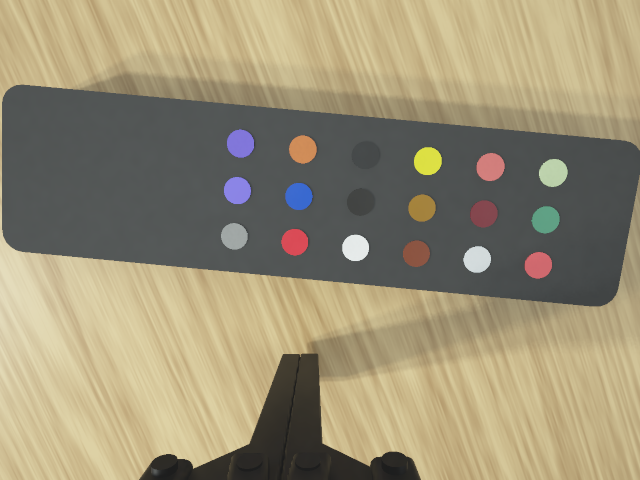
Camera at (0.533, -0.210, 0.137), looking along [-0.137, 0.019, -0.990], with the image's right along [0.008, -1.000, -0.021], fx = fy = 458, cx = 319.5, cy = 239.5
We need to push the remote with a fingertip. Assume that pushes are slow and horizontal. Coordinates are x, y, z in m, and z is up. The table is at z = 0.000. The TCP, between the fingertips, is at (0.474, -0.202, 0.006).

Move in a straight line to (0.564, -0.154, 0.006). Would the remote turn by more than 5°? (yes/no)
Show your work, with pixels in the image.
The push goes from (300, 374) to (128, 60).
In the image, it goes mostly up.
The center of mass is at (315, 196).
The push's line passes left of the center of mass.
Pushing up, left of the center of mass, turns it clockwise.
Answer: yes
